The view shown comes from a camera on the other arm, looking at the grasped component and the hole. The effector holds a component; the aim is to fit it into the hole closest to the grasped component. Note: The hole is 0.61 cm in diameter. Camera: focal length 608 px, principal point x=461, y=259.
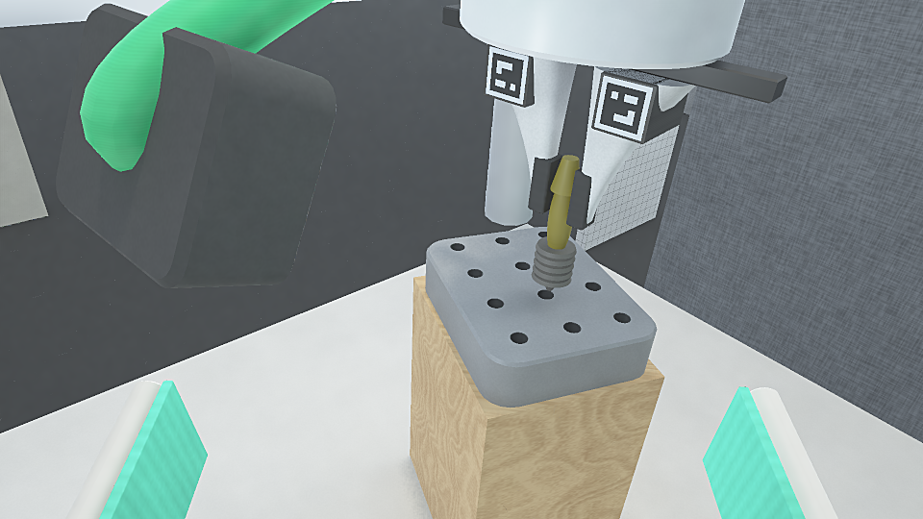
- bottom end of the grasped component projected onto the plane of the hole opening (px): x=548, y=295
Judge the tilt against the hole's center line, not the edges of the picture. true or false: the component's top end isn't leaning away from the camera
false
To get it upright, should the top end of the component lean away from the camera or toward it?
toward
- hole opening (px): x=545, y=294
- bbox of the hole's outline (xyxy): [537, 290, 553, 299]
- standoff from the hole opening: 3.0 mm
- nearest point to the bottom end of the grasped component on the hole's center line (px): x=546, y=288
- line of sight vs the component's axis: 58°
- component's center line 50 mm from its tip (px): x=569, y=165
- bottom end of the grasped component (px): x=549, y=289
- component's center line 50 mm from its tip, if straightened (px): x=569, y=167
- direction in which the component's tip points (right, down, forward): [-0.06, 0.86, 0.50]
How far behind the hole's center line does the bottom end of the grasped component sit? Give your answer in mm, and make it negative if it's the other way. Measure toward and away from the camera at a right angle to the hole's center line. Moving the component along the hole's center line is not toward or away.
-0.5
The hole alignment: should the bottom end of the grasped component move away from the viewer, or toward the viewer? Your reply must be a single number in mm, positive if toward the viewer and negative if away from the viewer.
-0.5
